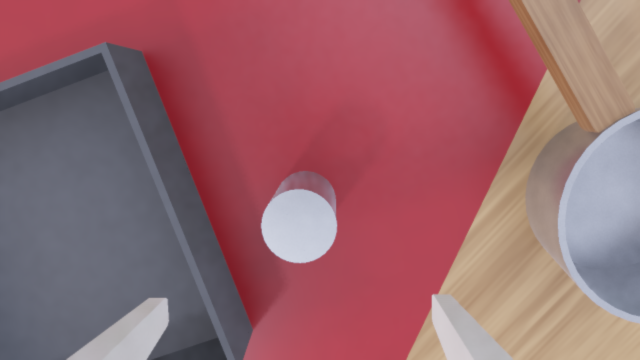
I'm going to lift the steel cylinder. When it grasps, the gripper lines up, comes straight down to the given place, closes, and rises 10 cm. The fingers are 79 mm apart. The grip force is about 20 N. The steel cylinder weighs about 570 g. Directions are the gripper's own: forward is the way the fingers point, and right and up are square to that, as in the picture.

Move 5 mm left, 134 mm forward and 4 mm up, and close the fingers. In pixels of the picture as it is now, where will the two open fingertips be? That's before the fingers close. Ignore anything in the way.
[234, 205] and [377, 203]

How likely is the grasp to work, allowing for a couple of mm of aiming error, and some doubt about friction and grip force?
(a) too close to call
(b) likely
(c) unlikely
b

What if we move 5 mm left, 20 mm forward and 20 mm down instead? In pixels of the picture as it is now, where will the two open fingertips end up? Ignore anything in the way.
[174, 342] and [404, 340]

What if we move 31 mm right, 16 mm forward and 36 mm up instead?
[272, 180] and [522, 175]

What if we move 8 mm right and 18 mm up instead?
[191, 250] and [460, 246]

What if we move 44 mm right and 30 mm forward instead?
[316, 274] and [540, 271]
